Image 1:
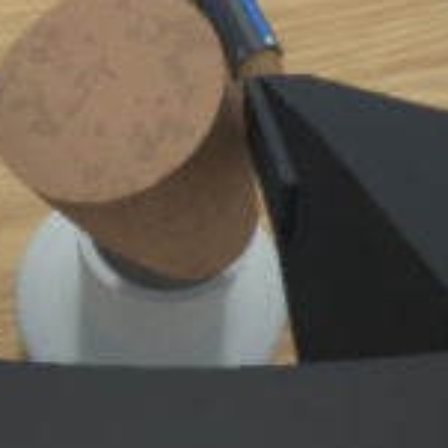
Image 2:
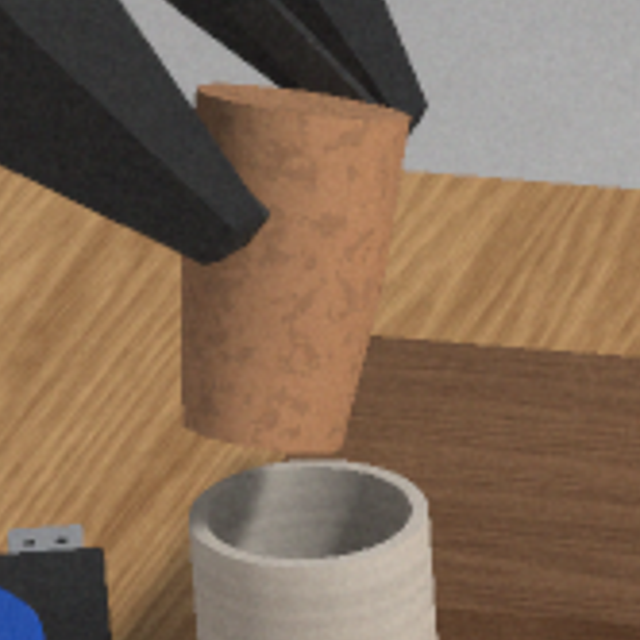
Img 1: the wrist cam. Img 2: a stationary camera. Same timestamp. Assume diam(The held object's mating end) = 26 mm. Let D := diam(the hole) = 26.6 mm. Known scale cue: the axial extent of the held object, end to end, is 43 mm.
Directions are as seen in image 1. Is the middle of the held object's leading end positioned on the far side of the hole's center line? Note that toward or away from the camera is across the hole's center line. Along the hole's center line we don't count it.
no

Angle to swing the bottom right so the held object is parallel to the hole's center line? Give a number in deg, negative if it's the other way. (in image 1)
-19
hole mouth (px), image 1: x=166, y=216
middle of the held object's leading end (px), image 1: x=193, y=216
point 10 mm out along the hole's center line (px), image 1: x=170, y=195
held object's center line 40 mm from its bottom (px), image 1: x=109, y=97
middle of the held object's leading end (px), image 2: x=261, y=435
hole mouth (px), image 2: x=308, y=512
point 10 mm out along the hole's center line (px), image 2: x=302, y=439
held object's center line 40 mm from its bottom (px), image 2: x=300, y=123
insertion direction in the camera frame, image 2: [0.09, 0.98, 0.20]
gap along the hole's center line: 11.2 mm
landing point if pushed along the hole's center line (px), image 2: x=267, y=516
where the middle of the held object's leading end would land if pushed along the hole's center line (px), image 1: x=187, y=238

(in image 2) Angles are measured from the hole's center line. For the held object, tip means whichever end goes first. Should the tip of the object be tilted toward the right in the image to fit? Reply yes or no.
yes

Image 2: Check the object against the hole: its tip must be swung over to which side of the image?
Right

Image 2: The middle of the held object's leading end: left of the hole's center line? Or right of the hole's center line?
left
